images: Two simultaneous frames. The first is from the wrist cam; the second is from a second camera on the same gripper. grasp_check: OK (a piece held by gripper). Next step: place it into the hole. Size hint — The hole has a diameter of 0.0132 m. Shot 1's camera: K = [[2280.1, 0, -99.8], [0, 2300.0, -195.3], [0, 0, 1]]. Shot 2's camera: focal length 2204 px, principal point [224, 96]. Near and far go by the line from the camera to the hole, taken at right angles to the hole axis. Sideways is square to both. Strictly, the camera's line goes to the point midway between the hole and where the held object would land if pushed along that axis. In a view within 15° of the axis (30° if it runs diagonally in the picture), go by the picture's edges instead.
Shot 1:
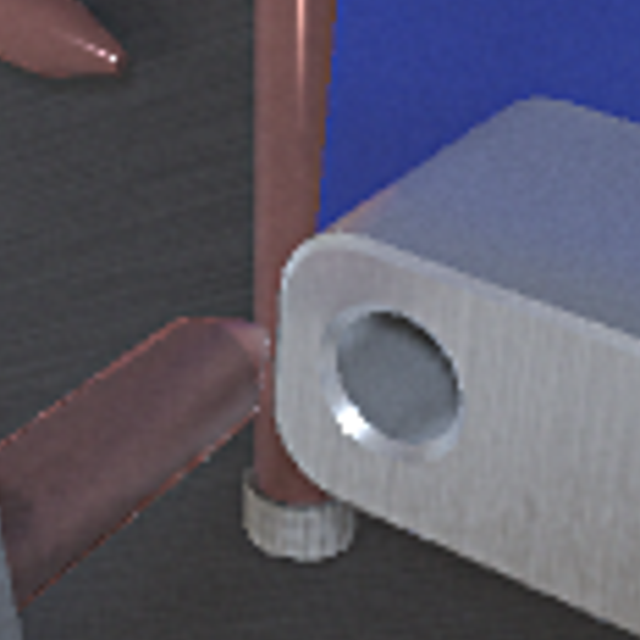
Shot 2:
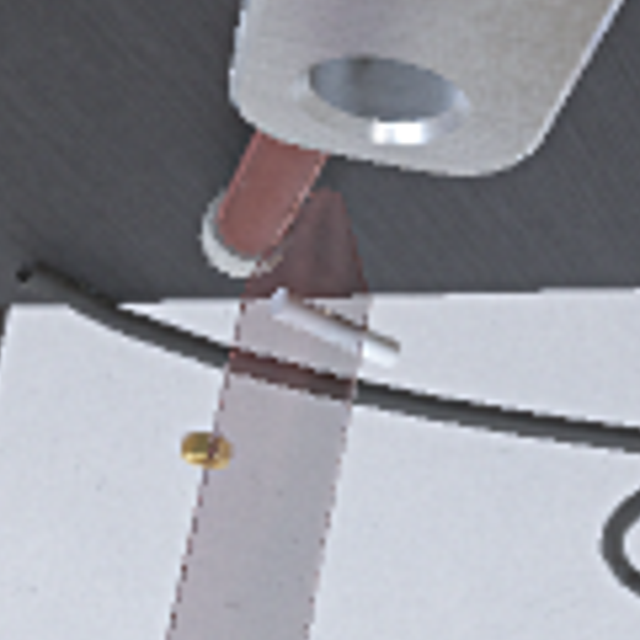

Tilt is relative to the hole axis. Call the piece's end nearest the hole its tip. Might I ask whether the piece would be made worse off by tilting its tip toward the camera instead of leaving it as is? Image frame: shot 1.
No
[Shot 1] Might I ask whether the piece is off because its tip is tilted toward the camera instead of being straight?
No
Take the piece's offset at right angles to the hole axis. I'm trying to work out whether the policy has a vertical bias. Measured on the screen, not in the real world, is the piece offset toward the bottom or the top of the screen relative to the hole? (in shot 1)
Top
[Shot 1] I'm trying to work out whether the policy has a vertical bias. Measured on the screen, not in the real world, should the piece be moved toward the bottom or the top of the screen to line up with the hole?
Bottom
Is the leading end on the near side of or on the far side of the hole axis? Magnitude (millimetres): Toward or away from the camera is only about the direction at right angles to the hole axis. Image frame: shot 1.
Far side, 6 mm
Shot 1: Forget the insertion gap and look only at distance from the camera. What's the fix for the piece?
Move it toward the camera.
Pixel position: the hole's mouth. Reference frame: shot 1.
[390, 383]
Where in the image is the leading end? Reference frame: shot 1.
[256, 336]
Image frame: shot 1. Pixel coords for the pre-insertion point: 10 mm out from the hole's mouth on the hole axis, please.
[336, 426]
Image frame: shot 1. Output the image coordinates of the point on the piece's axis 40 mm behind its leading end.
[31, 508]
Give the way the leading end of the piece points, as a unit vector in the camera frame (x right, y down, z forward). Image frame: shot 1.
[0.59, -0.17, 0.79]
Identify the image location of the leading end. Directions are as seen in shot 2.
[328, 197]
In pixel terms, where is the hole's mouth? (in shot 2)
[380, 100]
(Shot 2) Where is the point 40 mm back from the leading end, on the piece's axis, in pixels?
[243, 606]
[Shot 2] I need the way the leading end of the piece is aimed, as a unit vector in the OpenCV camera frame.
[0.20, -0.83, 0.52]
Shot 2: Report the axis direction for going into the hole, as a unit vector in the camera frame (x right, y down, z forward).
[0.16, -0.88, 0.46]
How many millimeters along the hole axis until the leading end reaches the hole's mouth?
4 mm
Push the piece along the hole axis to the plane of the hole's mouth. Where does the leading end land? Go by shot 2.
[335, 154]
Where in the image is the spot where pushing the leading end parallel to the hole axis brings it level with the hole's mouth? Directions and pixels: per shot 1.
[280, 319]
